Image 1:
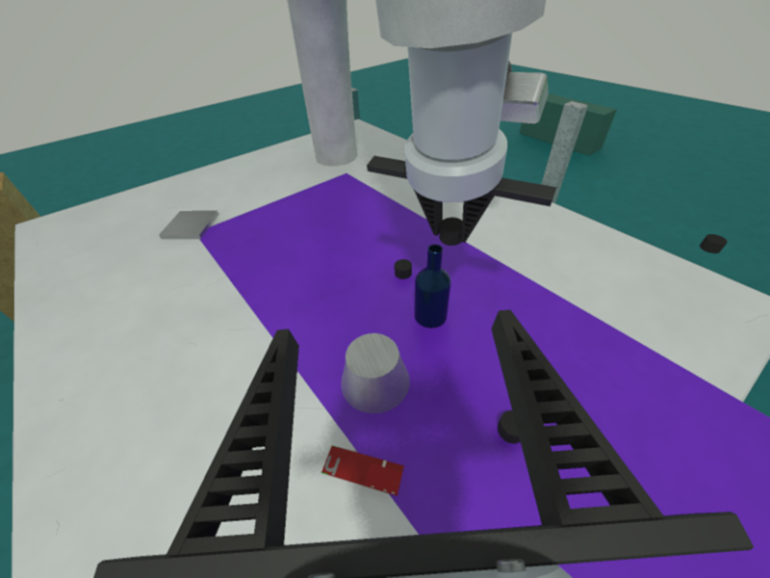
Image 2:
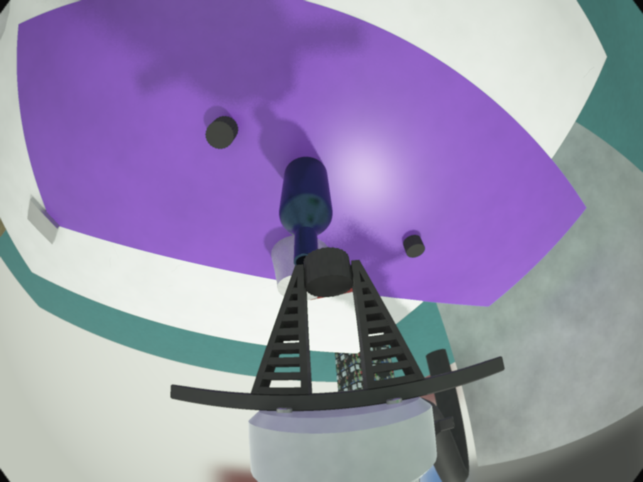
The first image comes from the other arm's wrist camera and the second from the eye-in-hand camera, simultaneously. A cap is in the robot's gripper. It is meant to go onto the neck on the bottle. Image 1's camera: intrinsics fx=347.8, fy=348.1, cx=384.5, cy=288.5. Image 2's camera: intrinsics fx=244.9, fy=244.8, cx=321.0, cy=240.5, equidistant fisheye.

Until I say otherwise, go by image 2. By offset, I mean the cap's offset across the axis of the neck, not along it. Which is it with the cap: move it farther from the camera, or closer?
Move it farther from the camera, 9.5 mm.
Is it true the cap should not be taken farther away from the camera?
No
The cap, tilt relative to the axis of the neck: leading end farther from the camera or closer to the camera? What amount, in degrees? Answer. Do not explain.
closer, 7 degrees
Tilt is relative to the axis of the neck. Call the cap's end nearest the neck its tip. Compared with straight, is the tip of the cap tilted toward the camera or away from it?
The tip is tilted 7° toward the camera.
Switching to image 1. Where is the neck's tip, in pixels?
(435,248)
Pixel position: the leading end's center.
(451,237)
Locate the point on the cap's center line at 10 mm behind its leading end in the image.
(452,227)
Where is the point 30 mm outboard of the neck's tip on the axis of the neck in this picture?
(437,216)
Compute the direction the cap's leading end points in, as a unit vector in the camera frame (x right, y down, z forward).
[0.07, 0.62, 0.78]
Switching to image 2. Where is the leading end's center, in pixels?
(326,260)
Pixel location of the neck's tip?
(306,262)
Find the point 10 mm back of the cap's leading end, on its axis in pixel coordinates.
(329,281)
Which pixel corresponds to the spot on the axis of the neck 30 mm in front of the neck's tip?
(307,319)
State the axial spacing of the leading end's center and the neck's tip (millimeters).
7.7 mm
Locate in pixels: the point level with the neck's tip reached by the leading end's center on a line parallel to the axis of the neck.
(325,247)
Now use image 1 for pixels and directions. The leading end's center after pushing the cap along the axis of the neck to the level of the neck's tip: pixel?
(450,245)
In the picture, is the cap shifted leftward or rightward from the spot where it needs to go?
It's shifted rightward.
